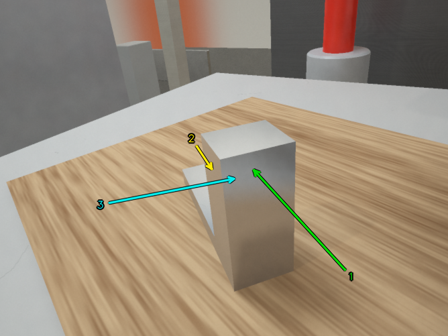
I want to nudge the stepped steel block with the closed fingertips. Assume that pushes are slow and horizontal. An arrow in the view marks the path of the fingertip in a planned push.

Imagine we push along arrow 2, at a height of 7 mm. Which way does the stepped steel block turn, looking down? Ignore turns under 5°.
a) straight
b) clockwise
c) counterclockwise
a
